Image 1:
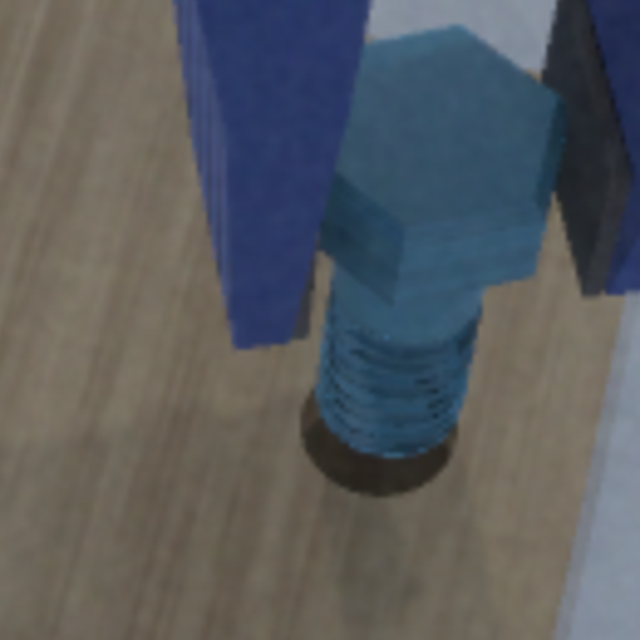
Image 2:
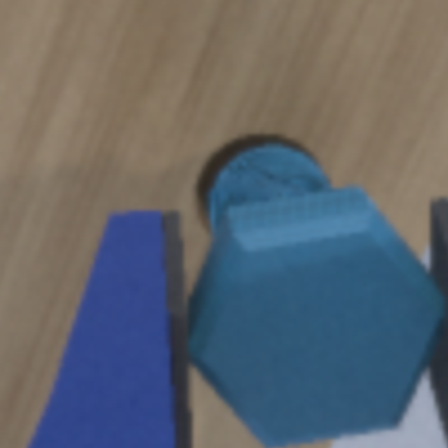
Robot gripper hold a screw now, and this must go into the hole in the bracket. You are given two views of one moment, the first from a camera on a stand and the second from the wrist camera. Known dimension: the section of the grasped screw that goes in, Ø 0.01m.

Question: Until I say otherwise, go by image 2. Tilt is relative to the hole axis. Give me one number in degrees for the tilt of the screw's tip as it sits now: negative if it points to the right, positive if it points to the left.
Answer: +3°
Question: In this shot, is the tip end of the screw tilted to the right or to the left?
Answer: It's tilted to the left.
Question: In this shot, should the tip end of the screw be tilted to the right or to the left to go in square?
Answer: It should be tilted to the right.
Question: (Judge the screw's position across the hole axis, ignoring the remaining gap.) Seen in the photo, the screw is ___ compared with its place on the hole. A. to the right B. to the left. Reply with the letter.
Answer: A
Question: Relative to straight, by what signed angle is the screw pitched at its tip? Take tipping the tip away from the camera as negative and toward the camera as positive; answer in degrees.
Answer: -4°
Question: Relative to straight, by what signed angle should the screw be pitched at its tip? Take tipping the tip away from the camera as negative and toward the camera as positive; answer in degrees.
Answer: +4°
